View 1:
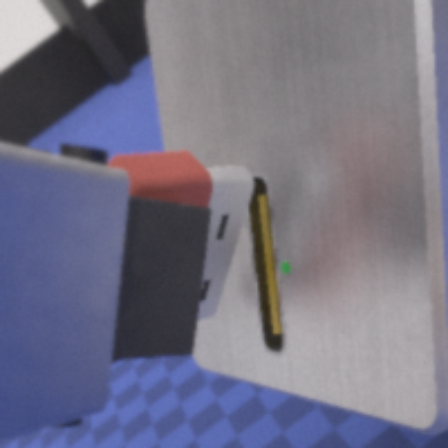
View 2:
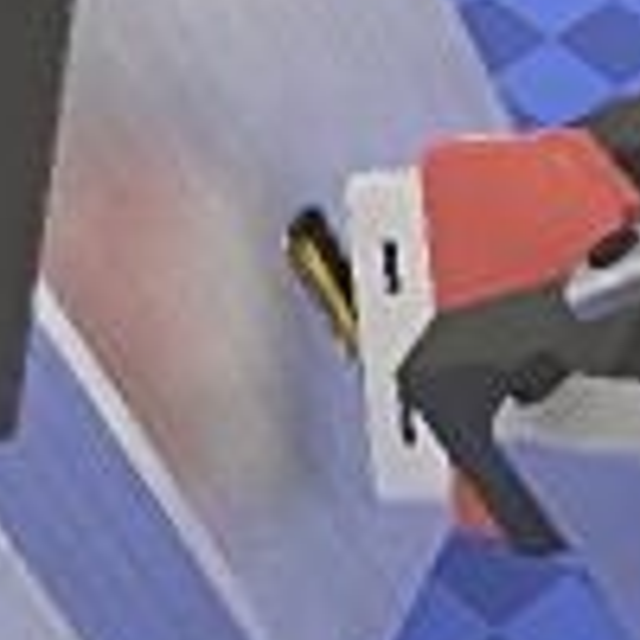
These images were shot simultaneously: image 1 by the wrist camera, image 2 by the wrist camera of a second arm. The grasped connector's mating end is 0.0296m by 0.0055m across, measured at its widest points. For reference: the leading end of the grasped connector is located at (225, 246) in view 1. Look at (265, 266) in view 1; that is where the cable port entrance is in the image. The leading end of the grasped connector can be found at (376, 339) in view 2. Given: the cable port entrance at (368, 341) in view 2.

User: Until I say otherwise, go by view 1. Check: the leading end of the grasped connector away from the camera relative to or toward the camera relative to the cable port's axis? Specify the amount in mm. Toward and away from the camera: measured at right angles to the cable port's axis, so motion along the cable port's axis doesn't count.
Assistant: Away, 4 mm
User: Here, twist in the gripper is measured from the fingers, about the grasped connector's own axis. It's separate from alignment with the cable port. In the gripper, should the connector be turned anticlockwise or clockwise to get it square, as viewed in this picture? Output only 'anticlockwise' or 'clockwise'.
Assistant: anticlockwise
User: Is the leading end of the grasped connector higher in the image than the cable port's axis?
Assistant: Yes
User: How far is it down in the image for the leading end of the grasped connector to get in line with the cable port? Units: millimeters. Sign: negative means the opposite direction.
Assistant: 5
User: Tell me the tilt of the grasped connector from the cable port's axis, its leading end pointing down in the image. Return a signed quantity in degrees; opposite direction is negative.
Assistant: 0
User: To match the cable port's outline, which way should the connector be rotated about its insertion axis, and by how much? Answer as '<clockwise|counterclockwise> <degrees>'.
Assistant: counterclockwise 36
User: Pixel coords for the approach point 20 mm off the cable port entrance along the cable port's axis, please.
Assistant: (162, 287)
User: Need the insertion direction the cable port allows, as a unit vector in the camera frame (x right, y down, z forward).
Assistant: [0.81, -0.22, 0.55]
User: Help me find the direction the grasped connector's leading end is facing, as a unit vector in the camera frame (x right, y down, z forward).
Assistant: [0.81, -0.22, 0.55]
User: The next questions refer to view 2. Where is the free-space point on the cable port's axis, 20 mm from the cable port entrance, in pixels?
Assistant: (559, 334)
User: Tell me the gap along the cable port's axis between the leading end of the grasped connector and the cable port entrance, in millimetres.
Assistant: 5 mm
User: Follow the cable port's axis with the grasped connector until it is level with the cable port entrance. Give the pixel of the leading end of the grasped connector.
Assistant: (331, 340)
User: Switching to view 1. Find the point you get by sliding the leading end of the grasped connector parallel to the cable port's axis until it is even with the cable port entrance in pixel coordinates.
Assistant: (248, 242)
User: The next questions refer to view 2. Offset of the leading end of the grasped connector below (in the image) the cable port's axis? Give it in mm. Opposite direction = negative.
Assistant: 0
